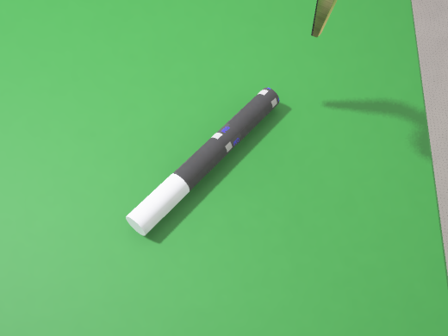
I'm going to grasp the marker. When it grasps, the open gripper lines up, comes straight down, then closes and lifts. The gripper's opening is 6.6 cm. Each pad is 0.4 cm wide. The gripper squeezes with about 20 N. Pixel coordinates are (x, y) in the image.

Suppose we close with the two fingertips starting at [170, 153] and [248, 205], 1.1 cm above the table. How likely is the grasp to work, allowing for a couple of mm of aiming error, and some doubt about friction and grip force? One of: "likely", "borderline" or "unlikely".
borderline
